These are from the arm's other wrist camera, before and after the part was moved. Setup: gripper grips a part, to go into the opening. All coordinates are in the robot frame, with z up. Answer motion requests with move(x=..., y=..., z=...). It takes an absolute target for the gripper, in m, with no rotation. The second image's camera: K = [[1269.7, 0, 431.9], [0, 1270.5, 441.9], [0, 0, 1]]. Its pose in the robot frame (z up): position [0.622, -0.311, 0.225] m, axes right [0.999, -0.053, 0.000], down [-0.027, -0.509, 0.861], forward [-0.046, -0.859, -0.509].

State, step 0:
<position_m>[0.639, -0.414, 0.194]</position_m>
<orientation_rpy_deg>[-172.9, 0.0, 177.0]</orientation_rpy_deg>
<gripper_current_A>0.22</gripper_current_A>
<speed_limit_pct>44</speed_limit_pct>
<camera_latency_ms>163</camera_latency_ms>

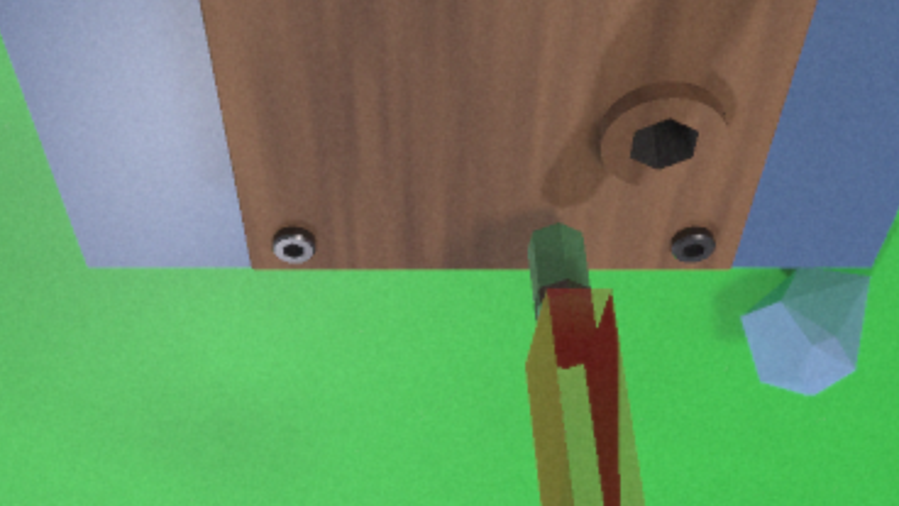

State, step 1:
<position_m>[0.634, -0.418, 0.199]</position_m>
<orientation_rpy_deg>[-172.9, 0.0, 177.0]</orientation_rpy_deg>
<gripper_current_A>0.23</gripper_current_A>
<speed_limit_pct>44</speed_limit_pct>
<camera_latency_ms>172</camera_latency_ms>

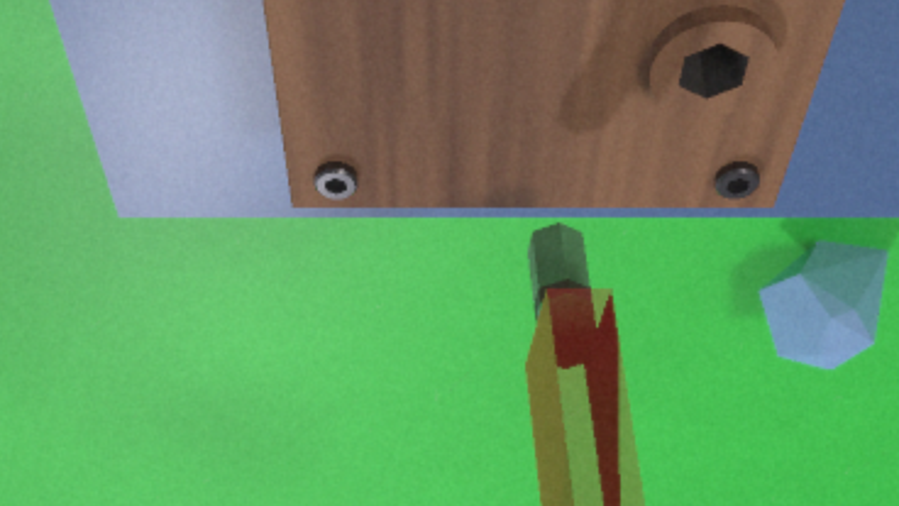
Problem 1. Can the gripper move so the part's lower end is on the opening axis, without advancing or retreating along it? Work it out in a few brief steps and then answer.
Now at [0.634, -0.418, 0.199]
Move by [0.016, 0.016, 0.000]
x: 0.634 + 0.016 = 0.650
y: -0.418 + 0.016 = -0.402
z: 0.199 + 0.000 = 0.199
So: move(x=0.650, y=-0.402, z=0.199)

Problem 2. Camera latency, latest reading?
172 ms

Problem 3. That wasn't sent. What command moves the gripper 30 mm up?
move(x=0.634, y=-0.418, z=0.229)

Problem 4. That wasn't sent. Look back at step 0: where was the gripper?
[0.639, -0.414, 0.194]
